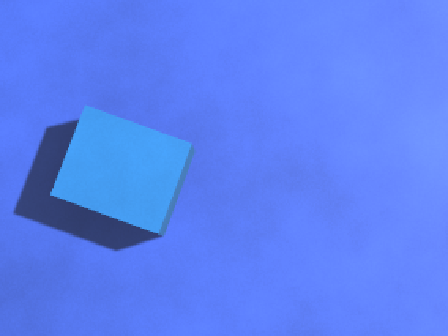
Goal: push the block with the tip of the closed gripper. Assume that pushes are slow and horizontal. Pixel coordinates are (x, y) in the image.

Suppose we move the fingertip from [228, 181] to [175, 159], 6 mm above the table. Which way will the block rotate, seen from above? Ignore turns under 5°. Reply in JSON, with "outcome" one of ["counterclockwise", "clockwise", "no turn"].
{"outcome": "counterclockwise"}
